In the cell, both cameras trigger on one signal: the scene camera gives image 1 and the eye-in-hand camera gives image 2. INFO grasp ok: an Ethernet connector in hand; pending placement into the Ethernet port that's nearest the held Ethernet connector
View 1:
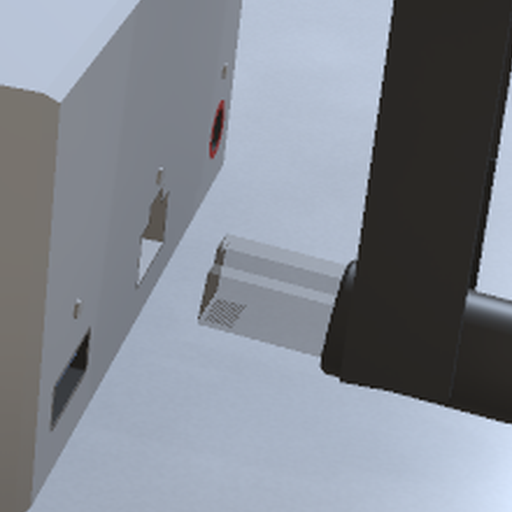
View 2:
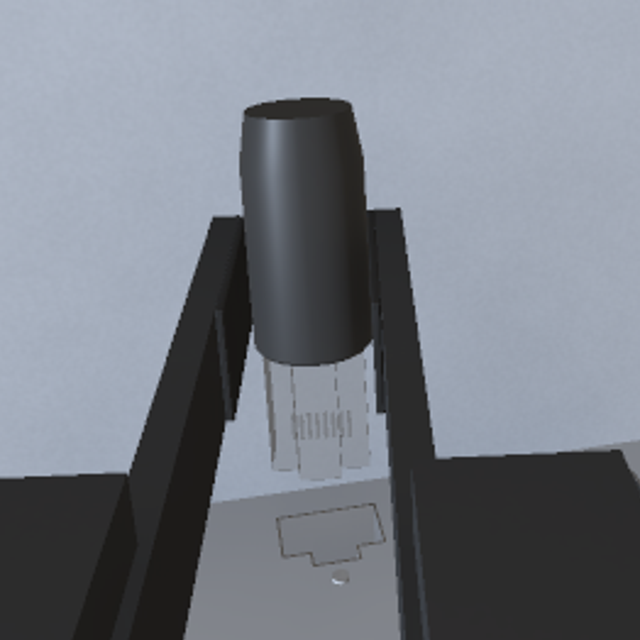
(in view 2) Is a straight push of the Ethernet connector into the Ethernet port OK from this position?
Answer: No. Swing the Ethernet connector's rear end 4° towards the camera, pivoting on its tip. Roll it 9° counterclockwise, as seen from its rear end. Shift the Ethernet connector 4 mm towards the camera. Then push it straight in.
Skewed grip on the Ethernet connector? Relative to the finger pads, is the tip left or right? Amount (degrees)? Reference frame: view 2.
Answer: 0°
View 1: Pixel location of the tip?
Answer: [212, 282]
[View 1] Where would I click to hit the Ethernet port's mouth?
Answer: [152, 239]
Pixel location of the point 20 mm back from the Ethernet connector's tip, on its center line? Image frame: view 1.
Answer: [376, 326]
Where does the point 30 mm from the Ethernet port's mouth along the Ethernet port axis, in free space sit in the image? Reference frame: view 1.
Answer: [402, 290]
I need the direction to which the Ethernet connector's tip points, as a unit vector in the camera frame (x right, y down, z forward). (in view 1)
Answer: [-0.95, -0.25, 0.17]
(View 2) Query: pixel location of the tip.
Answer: [322, 455]
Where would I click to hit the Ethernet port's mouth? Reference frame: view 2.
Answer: [330, 529]
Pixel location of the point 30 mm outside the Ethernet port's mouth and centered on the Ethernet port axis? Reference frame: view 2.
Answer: [315, 305]
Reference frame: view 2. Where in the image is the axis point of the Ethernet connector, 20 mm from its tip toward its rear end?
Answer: [311, 303]
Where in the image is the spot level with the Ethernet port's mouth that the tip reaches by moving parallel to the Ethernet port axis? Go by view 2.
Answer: [325, 508]
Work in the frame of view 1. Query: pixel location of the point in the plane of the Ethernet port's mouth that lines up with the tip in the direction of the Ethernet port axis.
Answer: [149, 269]
